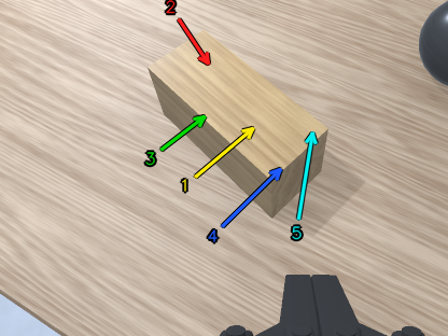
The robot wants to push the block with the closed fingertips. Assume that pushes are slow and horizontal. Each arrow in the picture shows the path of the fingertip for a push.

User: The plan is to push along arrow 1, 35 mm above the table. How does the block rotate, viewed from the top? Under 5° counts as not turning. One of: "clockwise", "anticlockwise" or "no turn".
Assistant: anticlockwise
